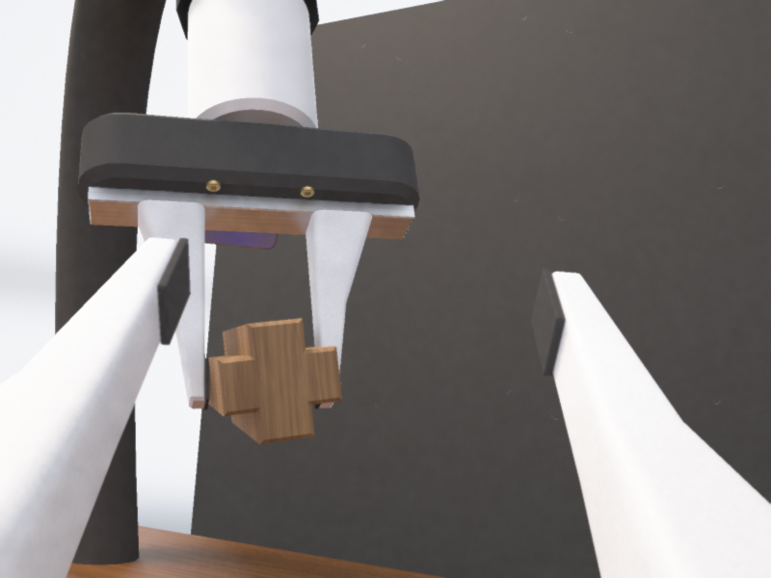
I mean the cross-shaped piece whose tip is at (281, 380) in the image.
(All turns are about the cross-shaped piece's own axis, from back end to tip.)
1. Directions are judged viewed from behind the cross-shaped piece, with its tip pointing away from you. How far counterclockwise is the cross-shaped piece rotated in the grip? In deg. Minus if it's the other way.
-7
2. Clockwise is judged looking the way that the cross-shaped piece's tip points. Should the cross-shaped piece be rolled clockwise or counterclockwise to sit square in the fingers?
counterclockwise
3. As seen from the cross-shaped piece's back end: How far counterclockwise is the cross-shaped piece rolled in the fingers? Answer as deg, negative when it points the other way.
-7
